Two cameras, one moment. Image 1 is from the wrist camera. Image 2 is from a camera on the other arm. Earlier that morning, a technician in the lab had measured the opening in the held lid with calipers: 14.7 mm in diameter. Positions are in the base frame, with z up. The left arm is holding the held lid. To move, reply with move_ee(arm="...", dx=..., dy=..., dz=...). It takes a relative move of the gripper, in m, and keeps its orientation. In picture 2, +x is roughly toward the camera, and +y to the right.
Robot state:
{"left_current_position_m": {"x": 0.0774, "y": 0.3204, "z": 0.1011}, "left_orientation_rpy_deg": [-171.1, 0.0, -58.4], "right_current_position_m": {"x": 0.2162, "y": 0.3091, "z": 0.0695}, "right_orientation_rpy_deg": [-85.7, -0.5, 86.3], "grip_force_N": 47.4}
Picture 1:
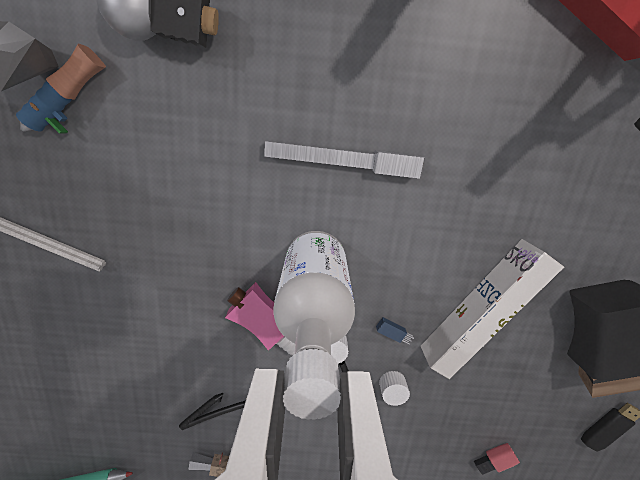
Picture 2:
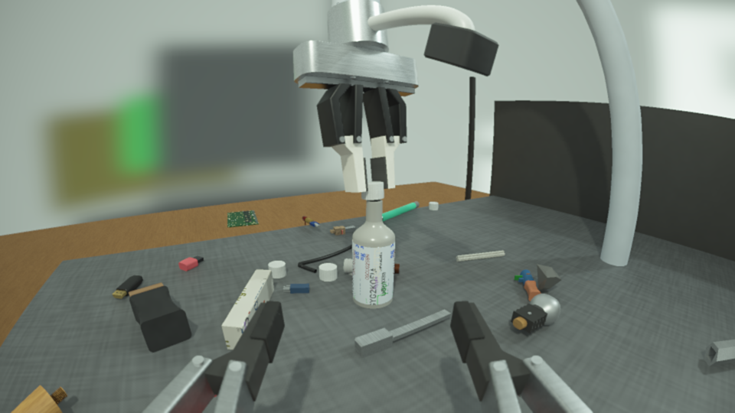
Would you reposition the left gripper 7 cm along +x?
move_ee(arm="left", dx=0.0700, dy=0.0000, dz=0.0000)
